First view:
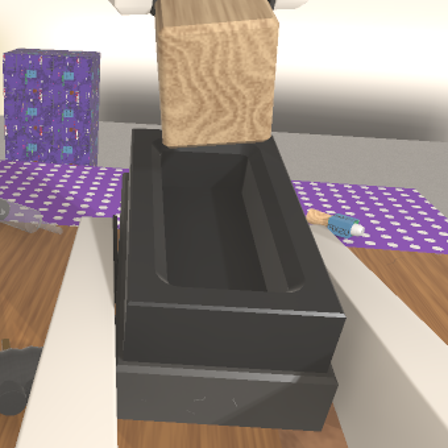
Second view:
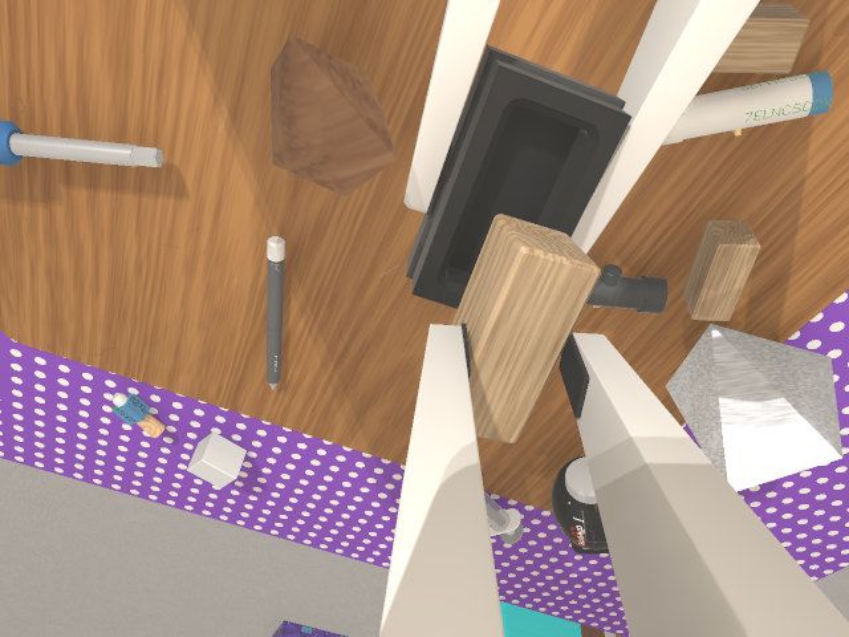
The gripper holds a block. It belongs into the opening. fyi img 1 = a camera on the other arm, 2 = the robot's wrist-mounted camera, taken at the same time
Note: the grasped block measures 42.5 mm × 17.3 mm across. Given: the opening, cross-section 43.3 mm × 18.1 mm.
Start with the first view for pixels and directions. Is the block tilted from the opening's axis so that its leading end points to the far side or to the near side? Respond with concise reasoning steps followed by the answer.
Leading end at (205, 89)
10 mm back along its center line: (205, 37)
If it were straight, that would be at (212, 36)
The difference has a component of 1.5 px to the near side
At about 1.74 px/mm, that's 1.5 / 1.74 = 0.9 mm
Its rear end leans asin(0.9 / 10) = 5° that way, so its leading end points to the far side
Answer: far side
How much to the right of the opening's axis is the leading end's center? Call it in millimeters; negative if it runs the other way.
-4.8
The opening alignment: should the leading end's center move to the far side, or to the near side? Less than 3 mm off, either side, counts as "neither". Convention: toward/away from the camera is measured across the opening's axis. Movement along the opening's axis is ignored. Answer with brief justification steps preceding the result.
The first view: leading end at (205, 89), opening at (215, 200)
The second view: leading end at (495, 309), opening at (513, 213)
Let g be the gap along the axis, d the offset away from the first view's camera, and s the offset to the right in the first view
s ≈ -4.8 mm
In the first view it looks 20.4 mm out along the axis: 0.85 g + 0.53 d + 0.01 s = 20.4
In the second view it looks -10.7 mm across the axis (right is positive): -0.77 d - 0.64 s = -10.7
Solving: g = 12.9 mm, d = 17.9 mm
Answer: near side
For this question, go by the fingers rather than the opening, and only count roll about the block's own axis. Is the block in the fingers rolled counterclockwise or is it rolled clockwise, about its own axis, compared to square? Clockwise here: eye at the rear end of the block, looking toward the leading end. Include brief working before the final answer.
Across its leading end, its midline runs from (164, 92) to (246, 86)
Square in the fingers, that would run from (165, 97) to (243, 81)
So it's rolled about 15° clockwise
Answer: clockwise
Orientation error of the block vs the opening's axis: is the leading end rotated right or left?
right
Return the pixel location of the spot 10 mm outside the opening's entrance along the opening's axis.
(223, 150)
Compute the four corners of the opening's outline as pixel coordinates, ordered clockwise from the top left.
(160, 141), (249, 146), (293, 284), (169, 277)
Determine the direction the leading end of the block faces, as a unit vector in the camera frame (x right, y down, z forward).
[0.10, 0.79, 0.61]
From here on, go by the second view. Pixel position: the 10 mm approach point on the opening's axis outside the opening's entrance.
(518, 228)
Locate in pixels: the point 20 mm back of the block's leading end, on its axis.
(518, 355)
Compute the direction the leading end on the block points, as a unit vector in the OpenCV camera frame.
[-0.13, -0.48, 0.87]
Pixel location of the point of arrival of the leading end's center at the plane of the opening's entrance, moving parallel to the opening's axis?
(490, 284)
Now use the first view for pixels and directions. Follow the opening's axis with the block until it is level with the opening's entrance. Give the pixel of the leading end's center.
(196, 150)
